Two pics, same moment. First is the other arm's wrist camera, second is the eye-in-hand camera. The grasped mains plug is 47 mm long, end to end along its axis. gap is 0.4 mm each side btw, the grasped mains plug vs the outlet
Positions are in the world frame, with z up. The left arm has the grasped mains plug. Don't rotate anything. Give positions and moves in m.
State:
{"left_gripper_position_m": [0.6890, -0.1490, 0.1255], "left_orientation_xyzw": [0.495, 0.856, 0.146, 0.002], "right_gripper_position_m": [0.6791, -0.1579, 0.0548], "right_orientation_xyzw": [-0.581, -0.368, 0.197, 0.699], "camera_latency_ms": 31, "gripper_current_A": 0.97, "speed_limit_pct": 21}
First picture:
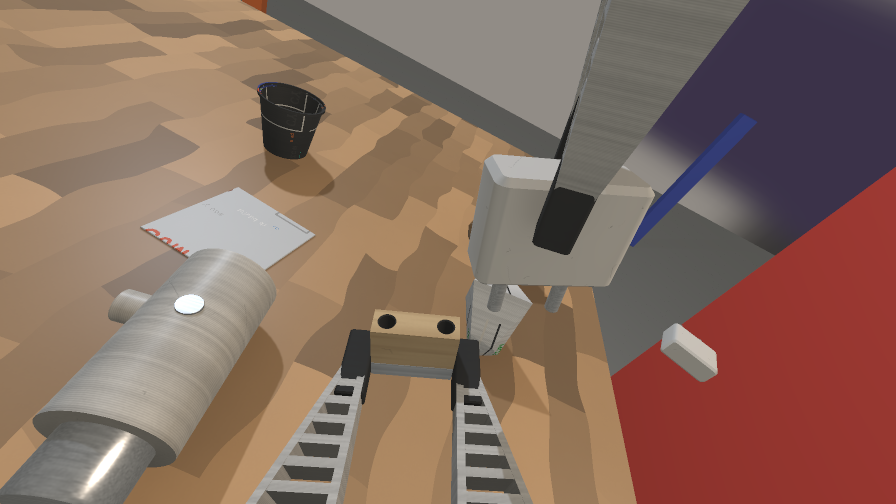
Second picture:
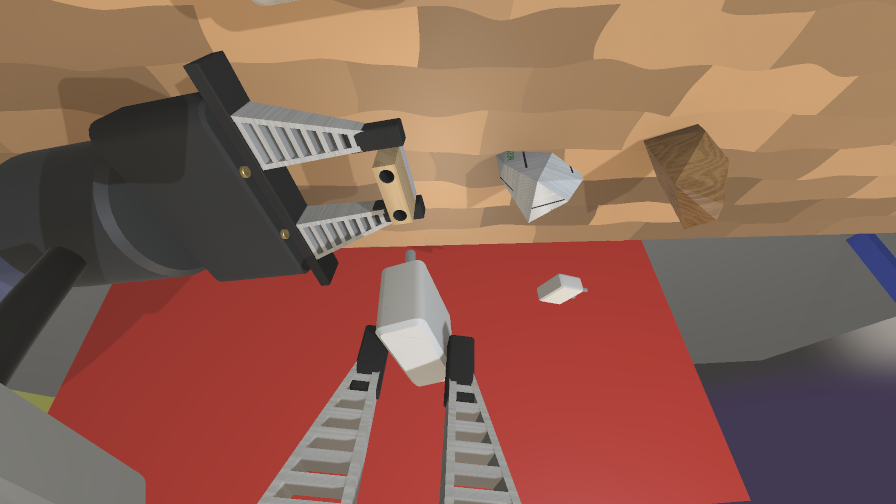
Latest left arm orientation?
[0.495, 0.856, 0.146, 0.002]
